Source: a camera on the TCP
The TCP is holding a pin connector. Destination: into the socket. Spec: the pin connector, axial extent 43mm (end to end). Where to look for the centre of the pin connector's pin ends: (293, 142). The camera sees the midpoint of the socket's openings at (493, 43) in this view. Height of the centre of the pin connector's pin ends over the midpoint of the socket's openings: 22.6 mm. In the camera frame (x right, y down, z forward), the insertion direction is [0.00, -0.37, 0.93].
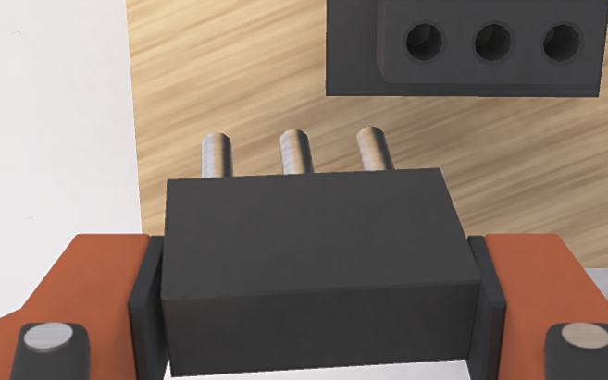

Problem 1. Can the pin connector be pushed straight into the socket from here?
No. Swing the pin connector's tail end 6° left and 17° up in the image, pivoting on its tip. Shift the pin connector 34.4 mm right and 12.0 mm up in the image. Then guide it straight in.

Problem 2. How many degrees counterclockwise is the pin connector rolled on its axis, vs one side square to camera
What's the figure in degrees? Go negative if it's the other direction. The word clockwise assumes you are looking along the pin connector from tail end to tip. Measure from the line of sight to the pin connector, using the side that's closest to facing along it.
-8
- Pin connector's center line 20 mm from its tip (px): (305, 216)
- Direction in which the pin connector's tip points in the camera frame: [-0.10, -0.63, 0.77]
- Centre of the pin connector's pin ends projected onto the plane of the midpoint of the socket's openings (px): (296, 111)
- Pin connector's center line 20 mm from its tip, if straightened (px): (290, 178)
